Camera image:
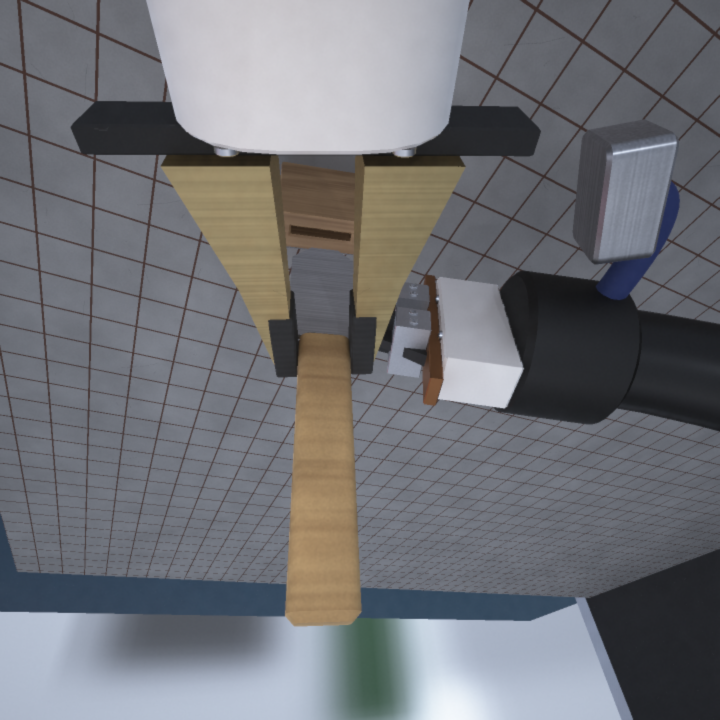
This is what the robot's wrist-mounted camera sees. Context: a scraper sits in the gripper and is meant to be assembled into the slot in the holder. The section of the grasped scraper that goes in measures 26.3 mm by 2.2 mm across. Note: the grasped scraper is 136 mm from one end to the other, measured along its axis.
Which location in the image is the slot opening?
(321, 234)
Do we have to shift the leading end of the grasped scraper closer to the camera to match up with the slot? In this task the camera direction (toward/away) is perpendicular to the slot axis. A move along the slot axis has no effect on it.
No
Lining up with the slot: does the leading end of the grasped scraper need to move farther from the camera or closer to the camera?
Farther
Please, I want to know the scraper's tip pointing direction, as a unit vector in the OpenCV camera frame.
[-0.05, -0.78, 0.62]
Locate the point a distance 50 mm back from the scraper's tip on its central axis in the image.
(324, 339)
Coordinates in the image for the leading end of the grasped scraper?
(324, 250)
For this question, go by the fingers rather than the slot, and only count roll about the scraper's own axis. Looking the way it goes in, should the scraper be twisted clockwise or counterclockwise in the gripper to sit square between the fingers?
It should be twisted counterclockwise in the gripper.
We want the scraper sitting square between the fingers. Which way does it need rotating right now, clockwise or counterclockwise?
It needs rotating counterclockwise, by 7.9°.
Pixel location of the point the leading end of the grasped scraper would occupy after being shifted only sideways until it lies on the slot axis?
(322, 261)
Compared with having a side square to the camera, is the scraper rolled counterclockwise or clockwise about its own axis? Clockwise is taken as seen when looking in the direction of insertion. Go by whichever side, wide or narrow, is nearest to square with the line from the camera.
Clockwise
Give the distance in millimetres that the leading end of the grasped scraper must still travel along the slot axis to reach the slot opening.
22.2 mm
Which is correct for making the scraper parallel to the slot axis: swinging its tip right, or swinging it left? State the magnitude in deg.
Left, 1.8°
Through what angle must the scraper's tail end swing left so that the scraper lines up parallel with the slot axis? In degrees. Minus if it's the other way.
-1.8
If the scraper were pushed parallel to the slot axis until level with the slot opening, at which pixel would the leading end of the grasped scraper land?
(323, 223)
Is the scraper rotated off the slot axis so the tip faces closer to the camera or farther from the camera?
Closer
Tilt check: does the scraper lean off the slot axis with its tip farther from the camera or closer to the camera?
Closer
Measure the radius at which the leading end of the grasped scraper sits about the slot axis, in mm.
6.0 mm
